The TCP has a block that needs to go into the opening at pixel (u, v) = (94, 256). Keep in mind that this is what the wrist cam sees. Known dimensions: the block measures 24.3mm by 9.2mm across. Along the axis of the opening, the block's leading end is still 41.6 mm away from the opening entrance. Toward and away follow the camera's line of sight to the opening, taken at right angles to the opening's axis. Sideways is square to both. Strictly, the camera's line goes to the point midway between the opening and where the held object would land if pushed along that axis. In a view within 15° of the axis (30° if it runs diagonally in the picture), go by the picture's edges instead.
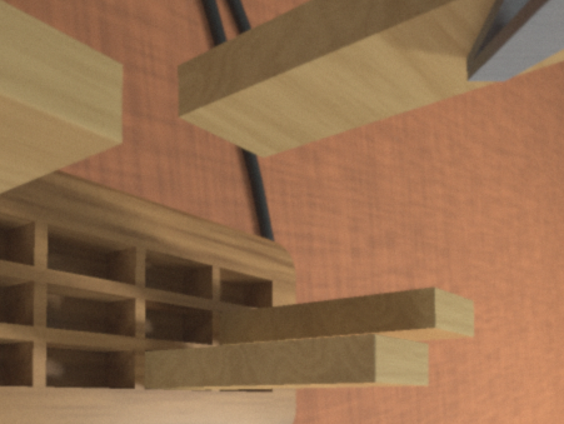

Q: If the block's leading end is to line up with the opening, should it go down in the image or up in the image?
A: down
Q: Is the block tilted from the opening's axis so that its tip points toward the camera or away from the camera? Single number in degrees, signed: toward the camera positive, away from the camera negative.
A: 0
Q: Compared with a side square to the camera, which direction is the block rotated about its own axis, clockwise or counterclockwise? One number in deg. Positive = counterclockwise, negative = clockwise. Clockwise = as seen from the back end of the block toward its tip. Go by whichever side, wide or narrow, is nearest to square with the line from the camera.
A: -32
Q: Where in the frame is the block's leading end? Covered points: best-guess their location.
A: x=223, y=115
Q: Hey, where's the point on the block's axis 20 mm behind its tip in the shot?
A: x=310, y=80
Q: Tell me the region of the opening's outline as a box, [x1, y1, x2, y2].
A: [47, 223, 136, 285]
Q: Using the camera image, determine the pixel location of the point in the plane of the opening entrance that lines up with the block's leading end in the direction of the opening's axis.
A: x=90, y=167
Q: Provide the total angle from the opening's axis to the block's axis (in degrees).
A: 0
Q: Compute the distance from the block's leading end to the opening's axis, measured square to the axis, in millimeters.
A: 20.9
